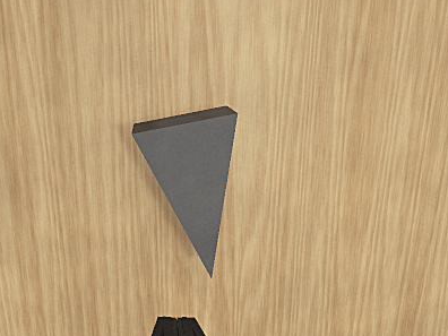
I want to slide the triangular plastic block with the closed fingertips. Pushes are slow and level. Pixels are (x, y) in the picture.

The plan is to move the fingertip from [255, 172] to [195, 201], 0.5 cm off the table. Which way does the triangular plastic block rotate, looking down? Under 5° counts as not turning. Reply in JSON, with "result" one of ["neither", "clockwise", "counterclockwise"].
{"result": "clockwise"}
